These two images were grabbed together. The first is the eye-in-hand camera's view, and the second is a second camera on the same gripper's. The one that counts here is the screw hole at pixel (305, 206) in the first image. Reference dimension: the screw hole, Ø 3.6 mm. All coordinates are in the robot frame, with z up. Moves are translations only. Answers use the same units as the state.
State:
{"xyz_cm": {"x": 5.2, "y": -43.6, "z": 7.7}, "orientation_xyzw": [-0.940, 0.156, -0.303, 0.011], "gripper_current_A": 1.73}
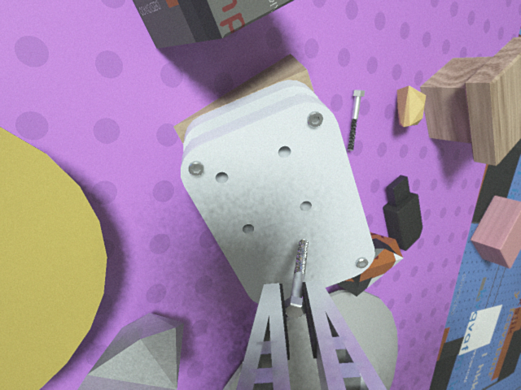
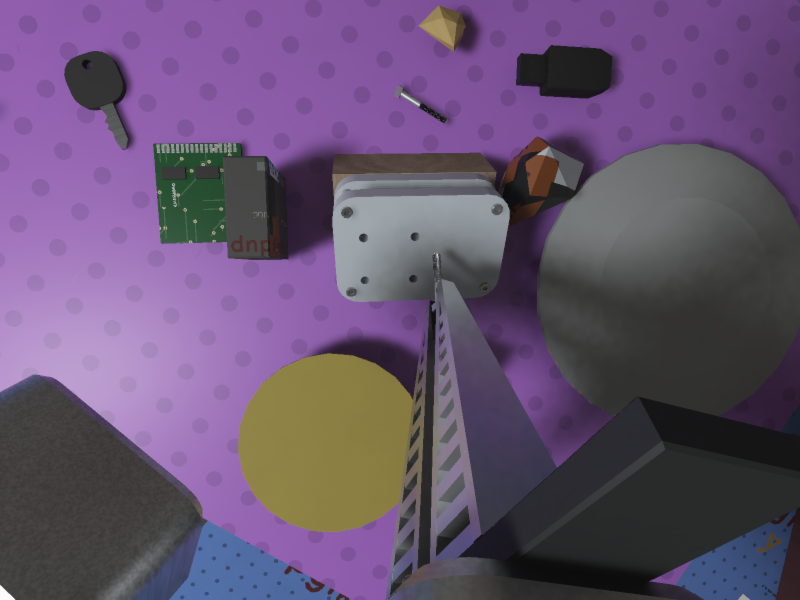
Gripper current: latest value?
1.73 A
